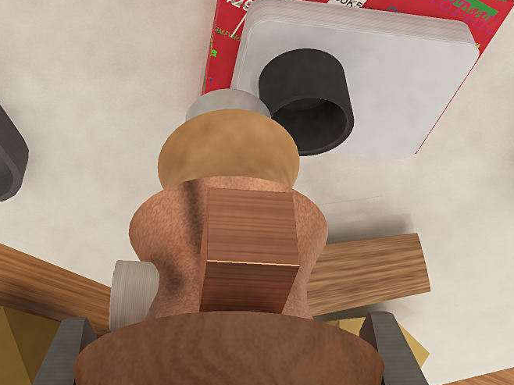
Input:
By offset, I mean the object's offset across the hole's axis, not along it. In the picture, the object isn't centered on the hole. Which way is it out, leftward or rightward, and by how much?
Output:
Leftward, 18 mm

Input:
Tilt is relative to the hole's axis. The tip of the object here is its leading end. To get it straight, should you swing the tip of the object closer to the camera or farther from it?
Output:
closer

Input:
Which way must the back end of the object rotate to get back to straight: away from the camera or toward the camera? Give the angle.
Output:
Away from the camera, 3°

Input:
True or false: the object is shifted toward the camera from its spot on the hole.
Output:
True
